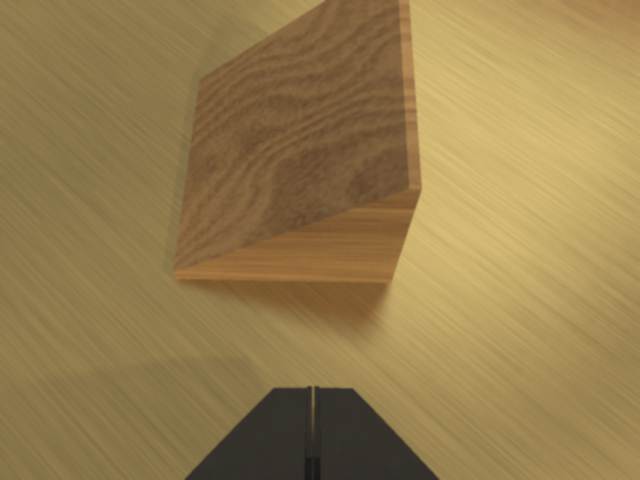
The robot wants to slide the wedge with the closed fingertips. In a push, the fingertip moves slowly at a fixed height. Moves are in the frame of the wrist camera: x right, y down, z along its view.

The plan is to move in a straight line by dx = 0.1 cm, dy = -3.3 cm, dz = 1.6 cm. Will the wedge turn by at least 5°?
No.

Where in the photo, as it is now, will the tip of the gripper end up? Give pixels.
(317, 234)

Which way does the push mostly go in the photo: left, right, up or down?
up

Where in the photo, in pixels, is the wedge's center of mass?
(317, 143)

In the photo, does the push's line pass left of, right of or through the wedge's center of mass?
Through it
